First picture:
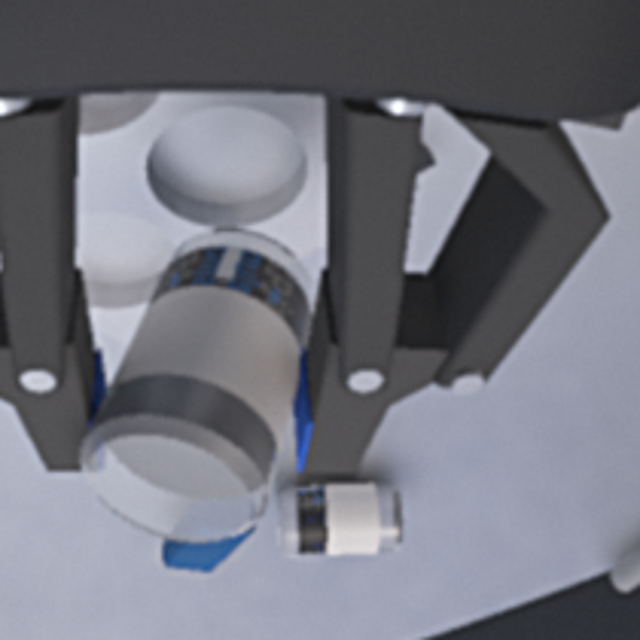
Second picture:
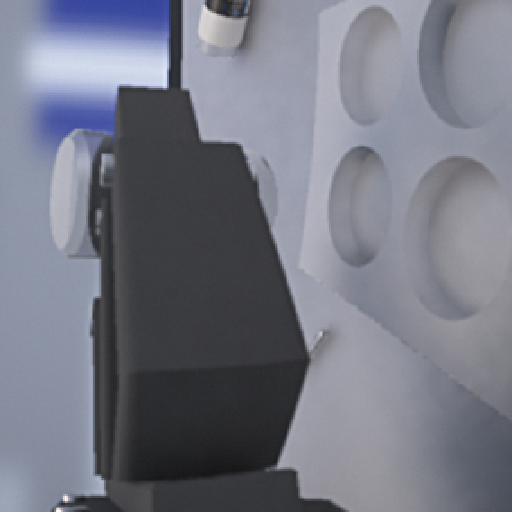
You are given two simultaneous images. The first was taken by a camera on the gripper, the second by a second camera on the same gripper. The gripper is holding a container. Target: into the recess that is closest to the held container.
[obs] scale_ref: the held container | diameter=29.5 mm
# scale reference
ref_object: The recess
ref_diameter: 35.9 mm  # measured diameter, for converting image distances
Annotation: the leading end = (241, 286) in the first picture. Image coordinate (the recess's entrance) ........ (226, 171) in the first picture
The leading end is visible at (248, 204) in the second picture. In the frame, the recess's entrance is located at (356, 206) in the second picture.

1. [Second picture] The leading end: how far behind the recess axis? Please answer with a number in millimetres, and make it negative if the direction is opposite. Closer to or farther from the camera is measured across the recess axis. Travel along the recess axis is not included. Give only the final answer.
2.1

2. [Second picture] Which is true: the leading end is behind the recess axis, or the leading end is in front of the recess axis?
Behind

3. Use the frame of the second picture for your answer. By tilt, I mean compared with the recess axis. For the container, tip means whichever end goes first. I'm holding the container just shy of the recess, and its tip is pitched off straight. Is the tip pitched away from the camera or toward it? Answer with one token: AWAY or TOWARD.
AWAY

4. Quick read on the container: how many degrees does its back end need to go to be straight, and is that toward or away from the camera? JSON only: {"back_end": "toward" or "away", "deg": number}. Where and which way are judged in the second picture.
{"back_end": "away", "deg": 17}

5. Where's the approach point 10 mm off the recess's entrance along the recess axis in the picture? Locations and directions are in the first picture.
(228, 200)

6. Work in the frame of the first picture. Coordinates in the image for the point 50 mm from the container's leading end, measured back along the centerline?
(171, 484)

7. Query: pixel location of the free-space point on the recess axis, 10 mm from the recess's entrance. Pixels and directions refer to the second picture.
(328, 205)

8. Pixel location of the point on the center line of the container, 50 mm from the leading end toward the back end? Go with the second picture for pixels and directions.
(69, 193)

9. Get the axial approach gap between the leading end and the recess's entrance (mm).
34.4 mm

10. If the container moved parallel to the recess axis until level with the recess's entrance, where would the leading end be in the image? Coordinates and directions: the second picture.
(352, 208)

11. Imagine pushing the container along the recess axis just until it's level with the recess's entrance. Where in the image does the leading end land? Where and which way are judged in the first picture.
(236, 174)
